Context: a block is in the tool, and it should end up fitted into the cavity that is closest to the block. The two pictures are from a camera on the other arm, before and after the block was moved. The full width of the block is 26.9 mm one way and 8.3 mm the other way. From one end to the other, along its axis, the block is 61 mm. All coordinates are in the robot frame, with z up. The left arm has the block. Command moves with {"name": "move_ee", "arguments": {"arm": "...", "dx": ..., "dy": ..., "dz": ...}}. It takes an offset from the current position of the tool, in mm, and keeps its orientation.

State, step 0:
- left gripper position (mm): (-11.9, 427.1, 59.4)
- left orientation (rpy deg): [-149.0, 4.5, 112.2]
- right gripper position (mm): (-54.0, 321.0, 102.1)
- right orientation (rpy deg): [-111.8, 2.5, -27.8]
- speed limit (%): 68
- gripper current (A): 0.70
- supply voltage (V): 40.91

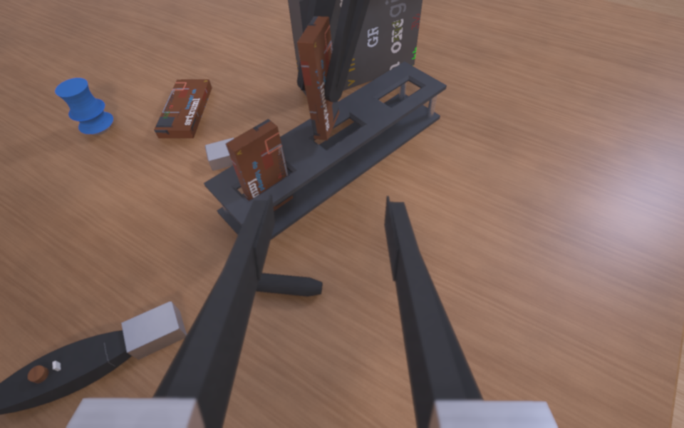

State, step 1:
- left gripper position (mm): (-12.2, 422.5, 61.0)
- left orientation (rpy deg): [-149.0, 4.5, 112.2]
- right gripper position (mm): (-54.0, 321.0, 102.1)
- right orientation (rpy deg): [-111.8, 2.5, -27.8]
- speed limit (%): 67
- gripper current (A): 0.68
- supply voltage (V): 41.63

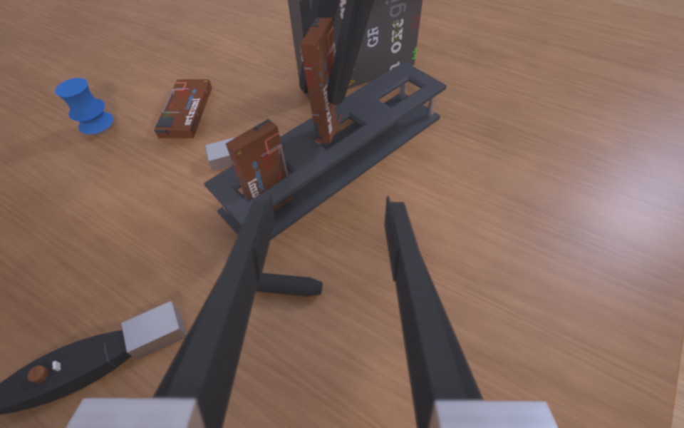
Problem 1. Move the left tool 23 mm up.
{"name": "move_ee", "arguments": {"arm": "left", "dx": 0.0, "dy": 0.0, "dz": 23.0}}
